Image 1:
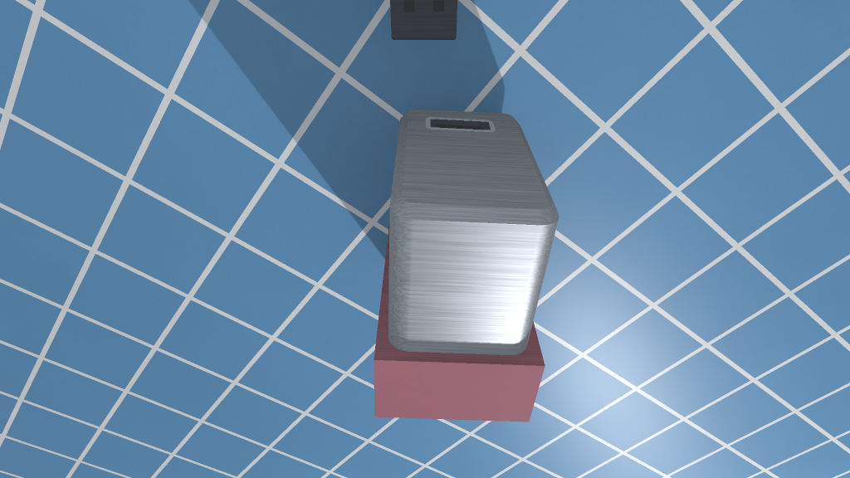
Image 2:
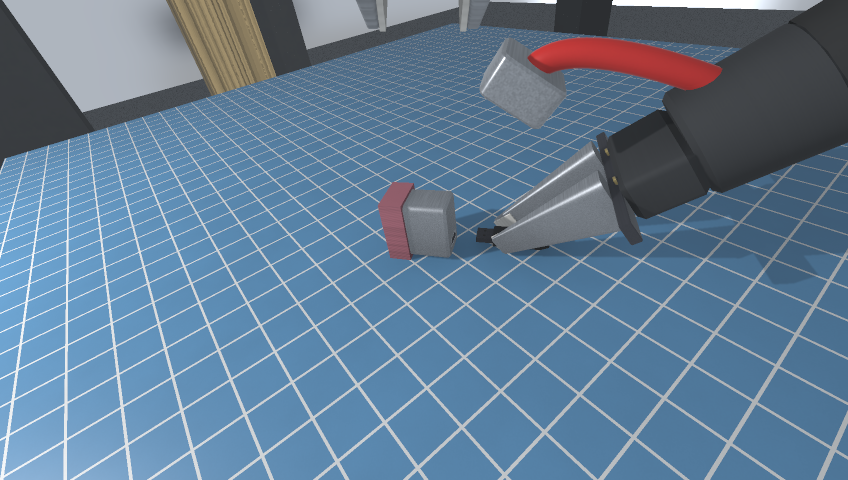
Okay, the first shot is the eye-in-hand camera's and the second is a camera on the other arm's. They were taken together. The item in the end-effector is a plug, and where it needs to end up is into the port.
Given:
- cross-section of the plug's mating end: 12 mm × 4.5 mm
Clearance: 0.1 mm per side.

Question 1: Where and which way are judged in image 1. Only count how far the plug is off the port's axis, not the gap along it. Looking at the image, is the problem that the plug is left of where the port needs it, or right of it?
It's left of it.
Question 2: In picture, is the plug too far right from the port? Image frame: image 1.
No
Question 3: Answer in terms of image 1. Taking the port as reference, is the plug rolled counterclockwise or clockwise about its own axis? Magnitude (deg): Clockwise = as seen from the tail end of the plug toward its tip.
0.0°
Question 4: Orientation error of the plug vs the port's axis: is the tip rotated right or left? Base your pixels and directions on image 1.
right
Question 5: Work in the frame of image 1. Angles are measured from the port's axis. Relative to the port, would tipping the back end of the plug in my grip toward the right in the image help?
Yes
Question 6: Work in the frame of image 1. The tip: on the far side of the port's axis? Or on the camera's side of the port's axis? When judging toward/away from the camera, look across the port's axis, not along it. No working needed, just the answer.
far side
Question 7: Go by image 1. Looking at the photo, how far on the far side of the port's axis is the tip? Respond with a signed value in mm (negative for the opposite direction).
1
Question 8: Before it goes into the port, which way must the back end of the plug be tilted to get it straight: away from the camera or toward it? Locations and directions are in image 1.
The back end must be tilted 1.7° toward the camera.
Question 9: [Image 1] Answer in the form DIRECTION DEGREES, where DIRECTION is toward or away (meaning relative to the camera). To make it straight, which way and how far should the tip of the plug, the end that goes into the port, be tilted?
away 1.7
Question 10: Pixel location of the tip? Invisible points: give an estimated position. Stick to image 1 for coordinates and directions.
x=423, y=37
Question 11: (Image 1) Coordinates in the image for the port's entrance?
x=460, y=124
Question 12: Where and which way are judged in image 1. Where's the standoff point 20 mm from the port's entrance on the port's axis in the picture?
x=470, y=19
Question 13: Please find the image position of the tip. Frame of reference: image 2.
x=476, y=234
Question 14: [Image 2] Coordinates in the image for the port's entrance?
x=453, y=238
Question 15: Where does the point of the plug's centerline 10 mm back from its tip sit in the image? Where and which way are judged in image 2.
x=490, y=235
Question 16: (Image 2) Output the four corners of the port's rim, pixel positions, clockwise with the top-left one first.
x=454, y=230, x=455, y=235, x=451, y=245, x=451, y=240
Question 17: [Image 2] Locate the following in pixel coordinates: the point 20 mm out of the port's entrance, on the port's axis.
x=480, y=240
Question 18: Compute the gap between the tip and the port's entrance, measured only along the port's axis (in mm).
16 mm
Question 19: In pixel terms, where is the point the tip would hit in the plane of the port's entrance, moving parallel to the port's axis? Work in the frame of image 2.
x=455, y=232
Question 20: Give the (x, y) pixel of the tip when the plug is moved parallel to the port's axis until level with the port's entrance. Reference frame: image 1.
x=420, y=119
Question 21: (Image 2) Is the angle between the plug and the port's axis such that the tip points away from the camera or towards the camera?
towards
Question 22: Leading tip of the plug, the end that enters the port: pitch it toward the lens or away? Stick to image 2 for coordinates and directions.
Away
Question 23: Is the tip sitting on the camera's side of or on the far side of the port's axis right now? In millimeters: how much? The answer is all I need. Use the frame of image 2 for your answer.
far side, 7 mm
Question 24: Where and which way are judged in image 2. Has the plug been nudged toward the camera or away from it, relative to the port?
Away from it
